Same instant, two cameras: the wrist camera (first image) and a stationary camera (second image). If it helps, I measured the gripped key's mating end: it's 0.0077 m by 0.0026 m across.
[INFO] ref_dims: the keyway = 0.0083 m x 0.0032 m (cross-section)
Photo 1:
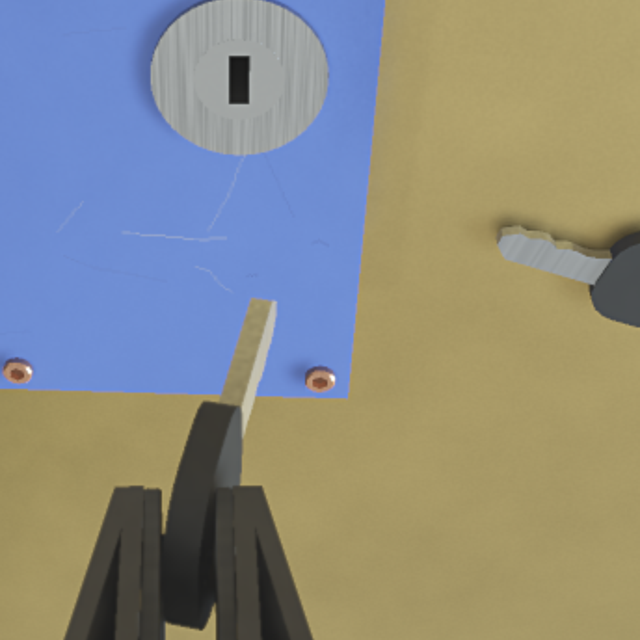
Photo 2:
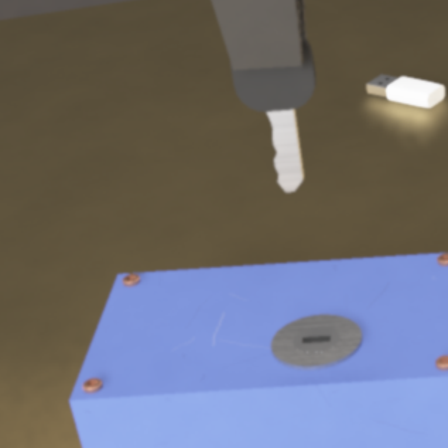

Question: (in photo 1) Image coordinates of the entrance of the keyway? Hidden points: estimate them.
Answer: [239, 80]

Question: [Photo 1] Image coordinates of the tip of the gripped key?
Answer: [265, 306]

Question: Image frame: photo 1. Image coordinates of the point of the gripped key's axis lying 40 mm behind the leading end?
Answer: [188, 569]

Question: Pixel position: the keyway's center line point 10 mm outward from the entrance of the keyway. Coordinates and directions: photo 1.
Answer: [236, 116]

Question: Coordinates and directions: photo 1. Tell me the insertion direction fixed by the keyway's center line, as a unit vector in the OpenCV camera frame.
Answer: [0.07, -0.70, 0.71]

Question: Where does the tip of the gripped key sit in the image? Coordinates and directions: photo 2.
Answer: [290, 190]

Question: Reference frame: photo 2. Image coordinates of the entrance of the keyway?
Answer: [316, 339]

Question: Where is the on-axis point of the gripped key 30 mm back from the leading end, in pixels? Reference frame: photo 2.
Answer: [275, 80]

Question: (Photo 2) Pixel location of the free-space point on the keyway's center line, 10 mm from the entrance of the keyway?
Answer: [311, 310]

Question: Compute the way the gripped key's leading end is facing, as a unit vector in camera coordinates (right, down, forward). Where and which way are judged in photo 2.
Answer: [0.08, 0.92, 0.39]

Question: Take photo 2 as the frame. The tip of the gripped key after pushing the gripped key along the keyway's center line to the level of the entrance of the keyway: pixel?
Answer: [315, 349]

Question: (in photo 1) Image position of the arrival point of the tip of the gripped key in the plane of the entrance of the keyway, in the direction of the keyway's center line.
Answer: [272, 79]

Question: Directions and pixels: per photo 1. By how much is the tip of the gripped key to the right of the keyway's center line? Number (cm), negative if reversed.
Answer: 0.50

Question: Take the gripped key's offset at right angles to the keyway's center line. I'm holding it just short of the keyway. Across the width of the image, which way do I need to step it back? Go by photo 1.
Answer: To the left.

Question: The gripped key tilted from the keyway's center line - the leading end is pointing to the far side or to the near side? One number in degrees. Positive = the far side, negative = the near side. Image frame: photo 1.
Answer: -1

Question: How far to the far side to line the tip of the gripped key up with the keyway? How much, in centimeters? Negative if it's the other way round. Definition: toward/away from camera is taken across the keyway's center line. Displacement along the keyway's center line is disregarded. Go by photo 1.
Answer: 0.03

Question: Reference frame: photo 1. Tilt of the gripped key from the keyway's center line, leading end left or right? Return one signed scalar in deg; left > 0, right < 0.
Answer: -10

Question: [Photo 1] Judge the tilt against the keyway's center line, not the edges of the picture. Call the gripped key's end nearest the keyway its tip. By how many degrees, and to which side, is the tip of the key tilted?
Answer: 10° to the right

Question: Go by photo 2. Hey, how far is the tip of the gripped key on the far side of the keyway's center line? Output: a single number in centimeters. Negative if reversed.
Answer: -0.50

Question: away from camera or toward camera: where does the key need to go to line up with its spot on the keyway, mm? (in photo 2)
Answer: away from camera, 5.0 mm
